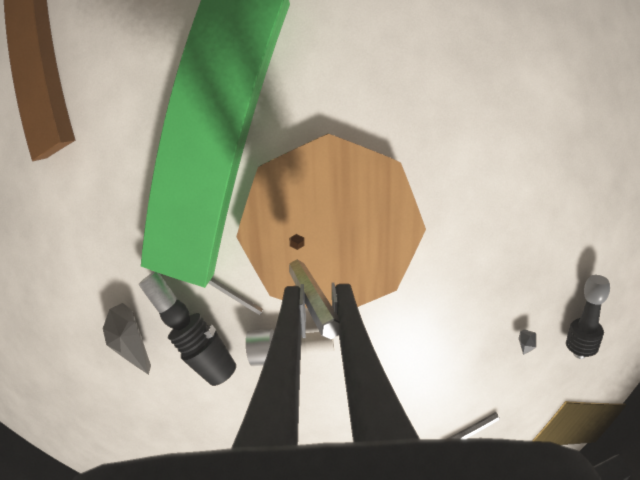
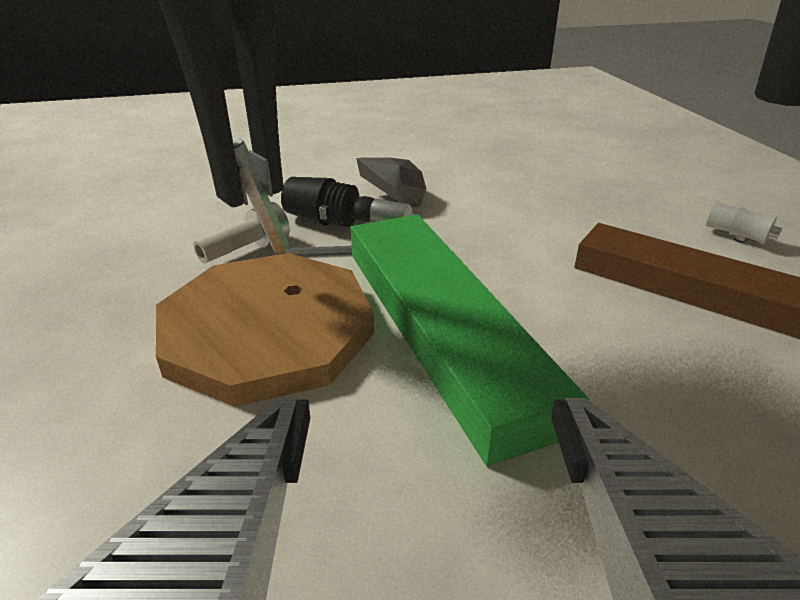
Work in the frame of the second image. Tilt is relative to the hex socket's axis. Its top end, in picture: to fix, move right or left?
right
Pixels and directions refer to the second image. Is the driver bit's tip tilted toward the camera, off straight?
No.
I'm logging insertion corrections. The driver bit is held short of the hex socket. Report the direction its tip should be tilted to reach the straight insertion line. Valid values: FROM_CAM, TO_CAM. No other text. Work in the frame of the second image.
TO_CAM
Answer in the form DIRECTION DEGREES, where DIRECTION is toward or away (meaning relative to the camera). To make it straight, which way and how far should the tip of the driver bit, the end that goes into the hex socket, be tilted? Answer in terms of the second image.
toward 8
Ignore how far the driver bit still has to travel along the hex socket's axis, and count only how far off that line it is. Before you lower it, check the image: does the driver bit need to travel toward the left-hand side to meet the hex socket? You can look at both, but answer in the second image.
No
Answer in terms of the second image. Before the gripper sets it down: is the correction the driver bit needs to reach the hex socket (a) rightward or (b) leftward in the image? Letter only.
a
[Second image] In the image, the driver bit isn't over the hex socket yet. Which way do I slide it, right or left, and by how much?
Right, 2.7 mm
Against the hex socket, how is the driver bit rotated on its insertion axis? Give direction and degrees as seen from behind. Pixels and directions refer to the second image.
Clockwise 8°
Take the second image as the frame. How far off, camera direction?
4.0 mm too far from the camera.
